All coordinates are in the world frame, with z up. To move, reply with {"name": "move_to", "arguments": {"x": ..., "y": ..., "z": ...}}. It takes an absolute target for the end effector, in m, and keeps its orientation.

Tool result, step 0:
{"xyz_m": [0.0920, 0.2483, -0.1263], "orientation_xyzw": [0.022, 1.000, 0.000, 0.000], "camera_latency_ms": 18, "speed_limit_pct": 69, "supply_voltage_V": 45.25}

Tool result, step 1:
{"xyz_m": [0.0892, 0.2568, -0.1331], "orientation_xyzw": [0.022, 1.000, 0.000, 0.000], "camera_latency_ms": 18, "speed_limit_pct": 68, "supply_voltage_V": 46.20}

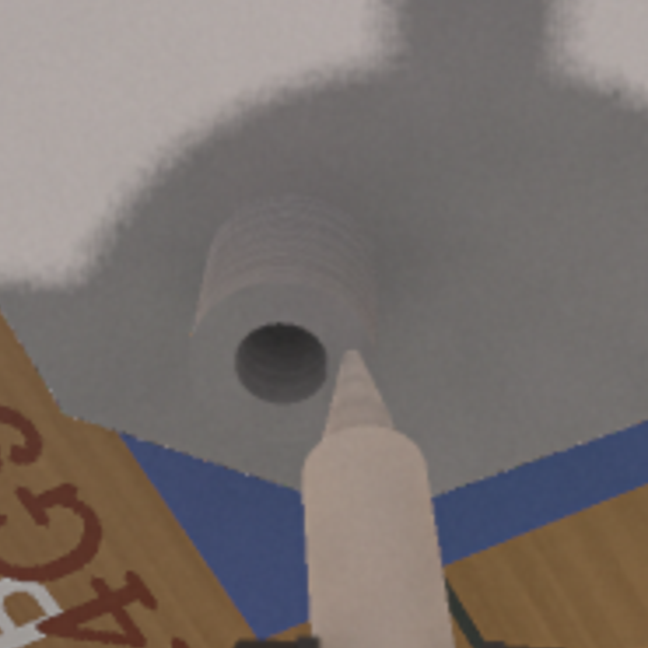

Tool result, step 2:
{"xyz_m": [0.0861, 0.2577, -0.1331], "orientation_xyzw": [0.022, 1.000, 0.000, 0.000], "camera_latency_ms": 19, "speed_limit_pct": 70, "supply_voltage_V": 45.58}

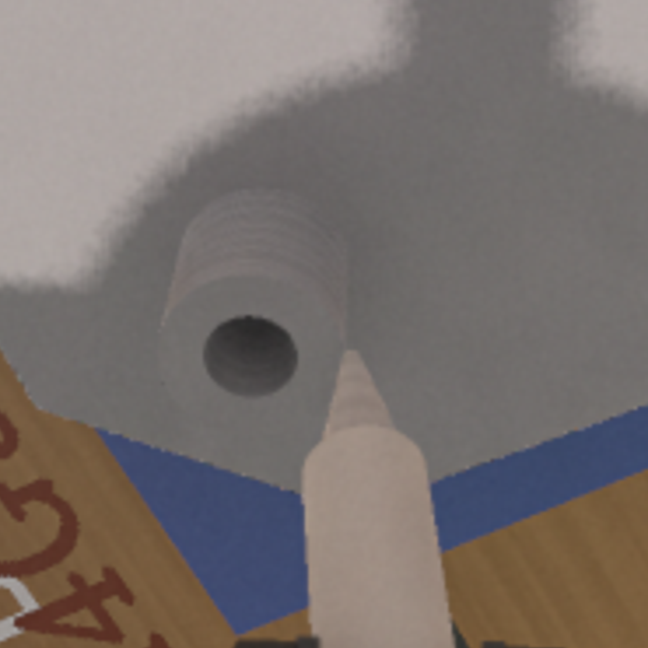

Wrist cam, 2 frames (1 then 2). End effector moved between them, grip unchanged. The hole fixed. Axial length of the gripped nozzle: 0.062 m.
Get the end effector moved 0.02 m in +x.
{"name": "move_to", "arguments": {"x": 0.1061, "y": 0.2577, "z": -0.1331}}

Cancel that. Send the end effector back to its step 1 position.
{"name": "move_to", "arguments": {"x": 0.0892, "y": 0.2568, "z": -0.1331}}

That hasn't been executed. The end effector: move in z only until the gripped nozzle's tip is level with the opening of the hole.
{"name": "move_to", "arguments": {"x": 0.0861, "y": 0.2577, "z": -0.1334}}
